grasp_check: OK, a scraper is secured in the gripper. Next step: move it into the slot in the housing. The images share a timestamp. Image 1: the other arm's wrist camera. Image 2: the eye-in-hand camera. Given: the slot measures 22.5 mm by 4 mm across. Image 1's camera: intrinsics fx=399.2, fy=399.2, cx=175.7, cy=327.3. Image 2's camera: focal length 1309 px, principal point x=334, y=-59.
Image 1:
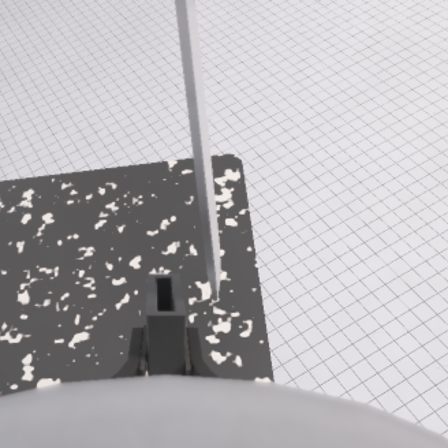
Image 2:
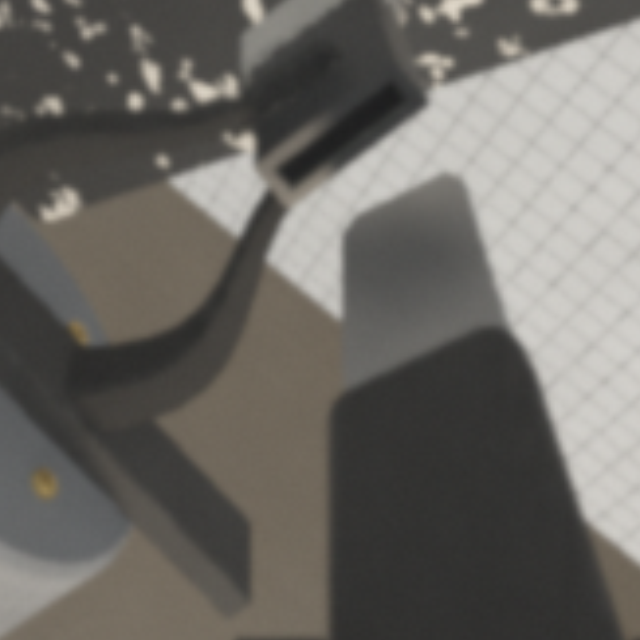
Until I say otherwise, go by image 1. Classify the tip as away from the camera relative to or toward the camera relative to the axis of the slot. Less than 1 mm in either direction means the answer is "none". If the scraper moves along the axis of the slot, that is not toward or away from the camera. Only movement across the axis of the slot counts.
away

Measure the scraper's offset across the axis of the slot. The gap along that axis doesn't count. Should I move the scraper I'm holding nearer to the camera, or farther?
I should move it nearer.

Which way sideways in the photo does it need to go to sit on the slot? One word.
left

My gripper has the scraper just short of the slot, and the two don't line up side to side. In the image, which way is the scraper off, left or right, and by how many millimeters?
Right, 14 mm

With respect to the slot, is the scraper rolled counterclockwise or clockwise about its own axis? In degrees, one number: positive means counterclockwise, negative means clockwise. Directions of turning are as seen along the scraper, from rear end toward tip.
-11

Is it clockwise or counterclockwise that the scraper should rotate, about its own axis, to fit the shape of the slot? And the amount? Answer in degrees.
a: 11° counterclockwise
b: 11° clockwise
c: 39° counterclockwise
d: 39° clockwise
a

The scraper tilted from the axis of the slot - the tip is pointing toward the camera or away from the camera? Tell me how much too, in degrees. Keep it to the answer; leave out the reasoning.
toward, 1°

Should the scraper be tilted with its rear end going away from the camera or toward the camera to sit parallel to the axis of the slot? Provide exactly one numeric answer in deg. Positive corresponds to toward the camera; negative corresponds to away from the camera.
+1

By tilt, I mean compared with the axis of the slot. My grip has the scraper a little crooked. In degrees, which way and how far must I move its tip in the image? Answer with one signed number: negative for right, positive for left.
9°

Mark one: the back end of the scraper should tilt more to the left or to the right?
right

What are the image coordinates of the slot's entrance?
x=164, y=292

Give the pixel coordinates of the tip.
x=217, y=289

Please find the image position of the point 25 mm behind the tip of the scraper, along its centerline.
x=206, y=190

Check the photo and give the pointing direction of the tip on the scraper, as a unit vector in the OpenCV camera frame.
[0.15, 0.88, 0.44]

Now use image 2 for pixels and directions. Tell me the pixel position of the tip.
x=401, y=195

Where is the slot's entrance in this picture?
x=341, y=136

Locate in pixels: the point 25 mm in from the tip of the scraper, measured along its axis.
x=411, y=256

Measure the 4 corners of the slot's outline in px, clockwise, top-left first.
x=275, y=169, x=391, y=82, x=407, y=102, x=292, y=188

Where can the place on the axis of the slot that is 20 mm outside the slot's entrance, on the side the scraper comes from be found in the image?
x=352, y=196

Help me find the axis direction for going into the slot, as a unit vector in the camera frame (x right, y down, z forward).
[-0.07, -0.27, 0.96]

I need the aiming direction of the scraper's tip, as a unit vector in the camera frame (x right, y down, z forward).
[0.00, -0.14, 0.99]

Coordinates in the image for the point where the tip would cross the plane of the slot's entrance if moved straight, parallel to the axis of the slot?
x=401, y=195

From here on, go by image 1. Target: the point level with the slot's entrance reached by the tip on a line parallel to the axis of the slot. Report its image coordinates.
x=217, y=289
